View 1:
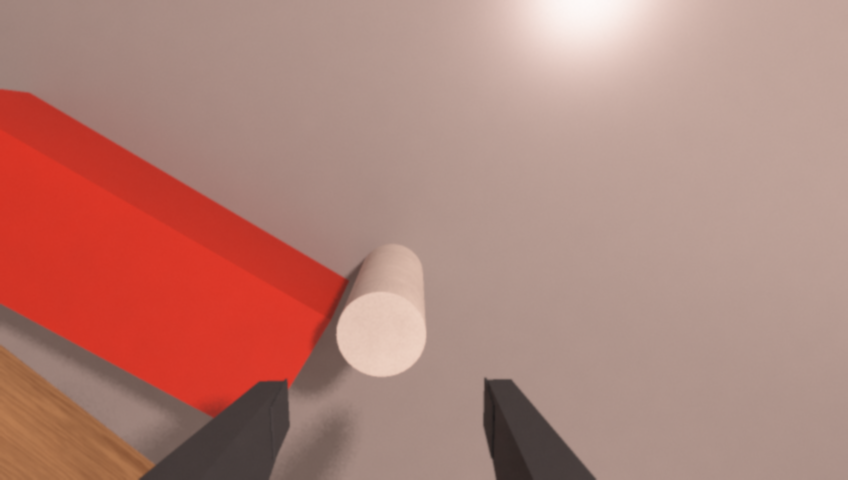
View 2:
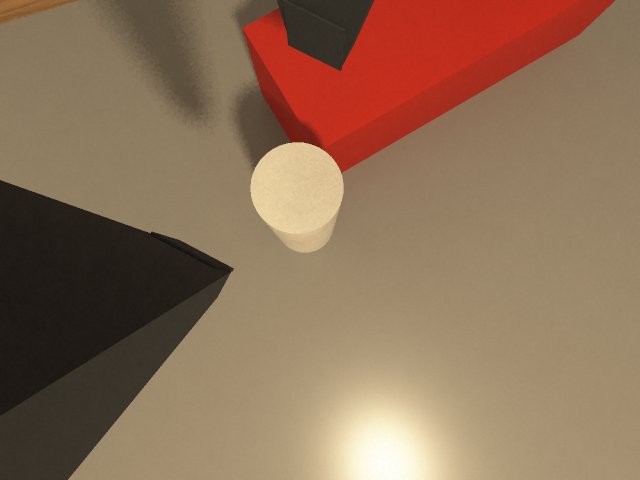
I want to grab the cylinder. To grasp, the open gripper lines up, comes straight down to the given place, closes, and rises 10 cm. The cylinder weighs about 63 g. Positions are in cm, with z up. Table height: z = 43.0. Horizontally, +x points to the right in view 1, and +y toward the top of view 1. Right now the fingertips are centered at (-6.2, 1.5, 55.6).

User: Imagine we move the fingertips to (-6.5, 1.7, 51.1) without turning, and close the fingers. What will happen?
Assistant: It's held firmly, and lifts cleanly.

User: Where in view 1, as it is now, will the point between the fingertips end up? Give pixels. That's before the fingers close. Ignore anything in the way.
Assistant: (384, 335)

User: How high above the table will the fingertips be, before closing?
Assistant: 8.1 cm

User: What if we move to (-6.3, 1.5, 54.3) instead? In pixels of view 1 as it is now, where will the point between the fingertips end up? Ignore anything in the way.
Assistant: (385, 381)

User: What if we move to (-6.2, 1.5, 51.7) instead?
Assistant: (392, 346)

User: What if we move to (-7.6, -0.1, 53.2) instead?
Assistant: (347, 410)

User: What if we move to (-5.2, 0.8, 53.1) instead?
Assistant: (418, 383)

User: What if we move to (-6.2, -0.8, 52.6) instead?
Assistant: (391, 419)

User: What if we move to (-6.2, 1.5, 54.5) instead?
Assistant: (388, 381)

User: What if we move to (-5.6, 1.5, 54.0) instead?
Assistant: (407, 374)

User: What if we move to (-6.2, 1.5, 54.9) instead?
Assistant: (387, 390)
